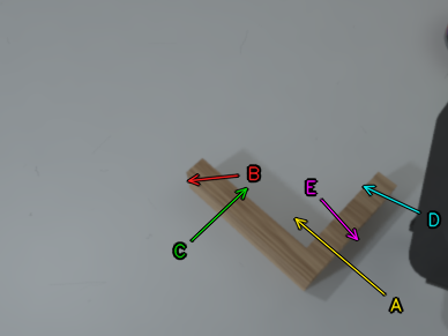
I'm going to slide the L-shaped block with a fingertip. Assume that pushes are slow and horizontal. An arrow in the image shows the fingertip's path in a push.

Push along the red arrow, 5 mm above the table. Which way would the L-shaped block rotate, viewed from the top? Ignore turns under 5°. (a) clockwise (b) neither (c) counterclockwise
c

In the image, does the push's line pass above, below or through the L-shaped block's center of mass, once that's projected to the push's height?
Above it

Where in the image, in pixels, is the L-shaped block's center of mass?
(291, 223)

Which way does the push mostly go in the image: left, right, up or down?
left
